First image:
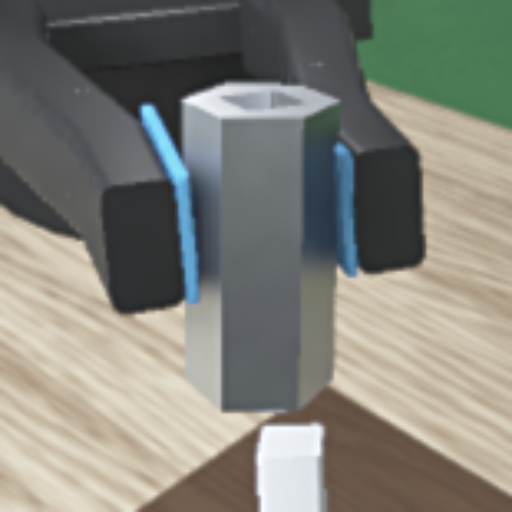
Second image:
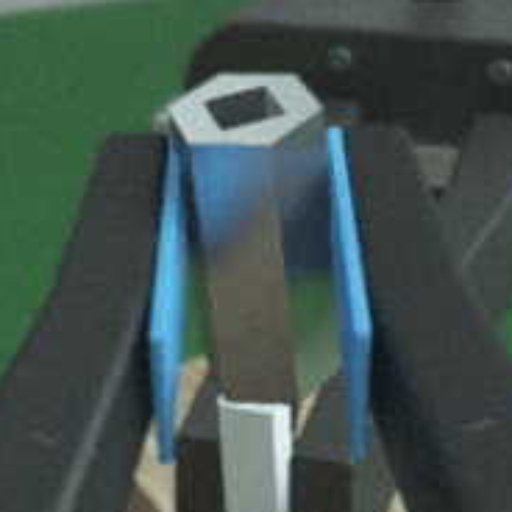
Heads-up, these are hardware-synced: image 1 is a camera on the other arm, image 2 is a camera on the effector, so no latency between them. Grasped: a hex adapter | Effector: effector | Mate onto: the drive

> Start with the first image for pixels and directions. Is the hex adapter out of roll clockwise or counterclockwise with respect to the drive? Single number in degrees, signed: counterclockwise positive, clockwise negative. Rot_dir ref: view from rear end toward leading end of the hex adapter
35
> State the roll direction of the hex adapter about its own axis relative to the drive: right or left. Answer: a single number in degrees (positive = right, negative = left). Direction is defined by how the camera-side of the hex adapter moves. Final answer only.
35
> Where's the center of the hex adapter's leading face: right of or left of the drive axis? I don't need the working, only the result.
Left
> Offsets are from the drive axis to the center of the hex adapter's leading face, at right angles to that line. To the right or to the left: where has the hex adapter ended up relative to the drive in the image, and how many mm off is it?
To the left, 2.9 mm
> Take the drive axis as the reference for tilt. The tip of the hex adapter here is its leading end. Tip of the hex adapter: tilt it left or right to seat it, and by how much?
Right by 3°
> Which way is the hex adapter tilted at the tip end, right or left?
Left
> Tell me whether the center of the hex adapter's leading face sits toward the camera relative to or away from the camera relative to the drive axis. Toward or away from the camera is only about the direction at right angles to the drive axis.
Away
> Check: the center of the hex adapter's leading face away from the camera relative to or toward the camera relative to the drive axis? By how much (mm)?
Away, 2.0 mm
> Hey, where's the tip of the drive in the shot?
x=290, y=440
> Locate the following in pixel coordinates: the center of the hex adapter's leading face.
x=260, y=382
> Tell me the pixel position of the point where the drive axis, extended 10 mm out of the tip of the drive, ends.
x=286, y=352
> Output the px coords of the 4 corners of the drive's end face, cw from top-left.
x=263, y=426, x=322, y=425, x=319, y=456, x=257, y=457
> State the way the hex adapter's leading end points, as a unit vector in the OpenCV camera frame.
[-0.03, 0.98, 0.22]
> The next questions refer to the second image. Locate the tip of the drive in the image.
x=253, y=388
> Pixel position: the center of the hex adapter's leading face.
x=273, y=360
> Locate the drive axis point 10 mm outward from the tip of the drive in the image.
x=248, y=314
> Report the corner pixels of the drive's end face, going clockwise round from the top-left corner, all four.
x=233, y=364, x=288, y=372, x=273, y=414, x=216, y=404
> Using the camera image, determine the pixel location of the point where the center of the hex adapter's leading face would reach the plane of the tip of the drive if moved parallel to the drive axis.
x=276, y=403
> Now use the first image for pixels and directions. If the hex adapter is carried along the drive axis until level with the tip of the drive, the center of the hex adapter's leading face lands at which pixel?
x=262, y=433
